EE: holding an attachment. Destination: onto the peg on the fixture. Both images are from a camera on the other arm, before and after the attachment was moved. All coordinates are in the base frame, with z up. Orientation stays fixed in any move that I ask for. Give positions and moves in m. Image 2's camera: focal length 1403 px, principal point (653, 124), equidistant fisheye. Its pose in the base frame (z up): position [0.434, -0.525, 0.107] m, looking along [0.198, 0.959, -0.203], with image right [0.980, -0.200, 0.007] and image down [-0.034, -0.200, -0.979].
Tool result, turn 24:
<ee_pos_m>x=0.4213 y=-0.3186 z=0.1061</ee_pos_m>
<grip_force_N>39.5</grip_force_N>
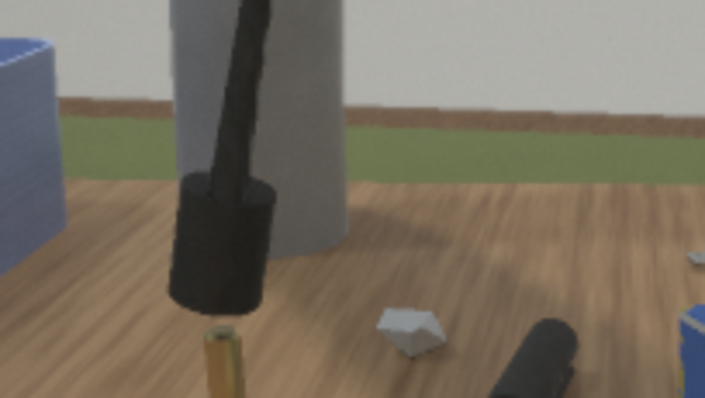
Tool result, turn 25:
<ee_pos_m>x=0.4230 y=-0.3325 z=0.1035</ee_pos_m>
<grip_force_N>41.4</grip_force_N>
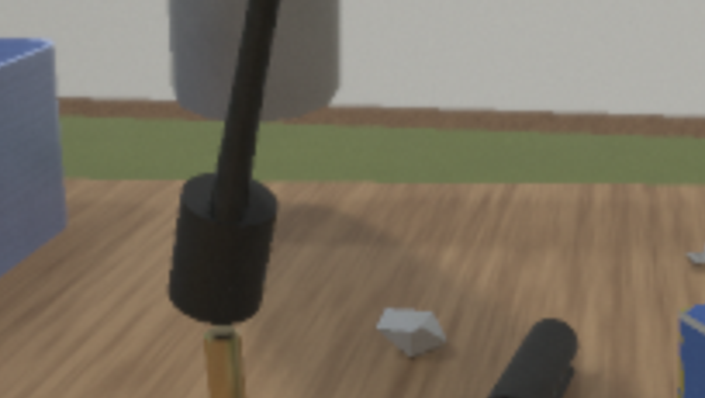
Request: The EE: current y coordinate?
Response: -0.3325
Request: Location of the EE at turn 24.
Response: x=0.4213 y=-0.3186 z=0.1061
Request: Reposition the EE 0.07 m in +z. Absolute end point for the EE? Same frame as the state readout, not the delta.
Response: x=0.4230 y=-0.3325 z=0.1735
